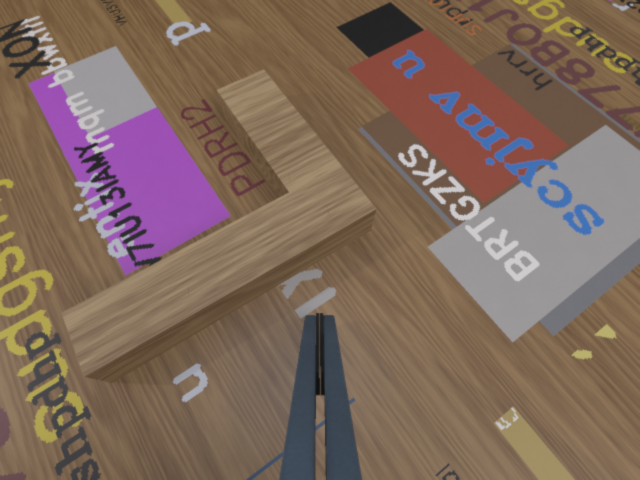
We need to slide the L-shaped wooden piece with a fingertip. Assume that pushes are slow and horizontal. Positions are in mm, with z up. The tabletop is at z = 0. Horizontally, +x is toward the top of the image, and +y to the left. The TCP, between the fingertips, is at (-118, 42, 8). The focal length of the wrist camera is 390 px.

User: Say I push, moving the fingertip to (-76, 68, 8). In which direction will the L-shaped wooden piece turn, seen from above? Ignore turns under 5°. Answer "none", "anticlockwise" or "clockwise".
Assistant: none

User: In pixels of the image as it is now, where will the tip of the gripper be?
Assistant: (262, 229)

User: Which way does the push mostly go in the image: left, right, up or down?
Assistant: up
